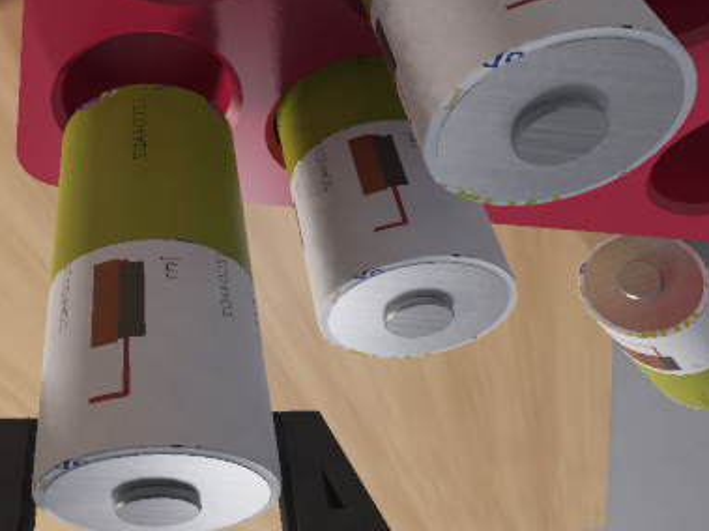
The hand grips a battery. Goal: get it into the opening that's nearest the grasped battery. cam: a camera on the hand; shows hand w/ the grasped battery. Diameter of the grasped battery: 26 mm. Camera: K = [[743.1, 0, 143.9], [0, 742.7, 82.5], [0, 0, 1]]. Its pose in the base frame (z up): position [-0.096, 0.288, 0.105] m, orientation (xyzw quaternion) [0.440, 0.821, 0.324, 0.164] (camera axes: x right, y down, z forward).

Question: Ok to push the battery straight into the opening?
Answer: Yes. It's lined up and straight, so slide it straight in.
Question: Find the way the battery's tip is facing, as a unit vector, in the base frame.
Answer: [0.00, 0.00, -1.00]
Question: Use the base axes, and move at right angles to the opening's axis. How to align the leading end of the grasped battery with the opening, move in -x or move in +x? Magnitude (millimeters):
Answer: 0 mm
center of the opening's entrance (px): x=146, y=104
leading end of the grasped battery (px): x=148, y=144
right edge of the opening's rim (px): x=232, y=102
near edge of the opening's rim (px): x=145, y=38
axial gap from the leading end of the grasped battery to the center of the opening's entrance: 9 mm
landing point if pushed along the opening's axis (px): x=146, y=104
